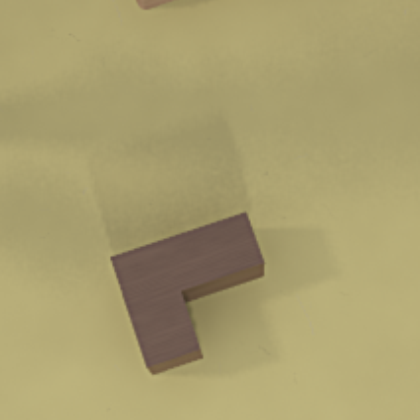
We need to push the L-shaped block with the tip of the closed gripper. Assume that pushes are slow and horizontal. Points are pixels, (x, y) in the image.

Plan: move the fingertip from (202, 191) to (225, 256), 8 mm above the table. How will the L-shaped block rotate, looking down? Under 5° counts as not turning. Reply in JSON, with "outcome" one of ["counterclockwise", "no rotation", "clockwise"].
{"outcome": "clockwise"}
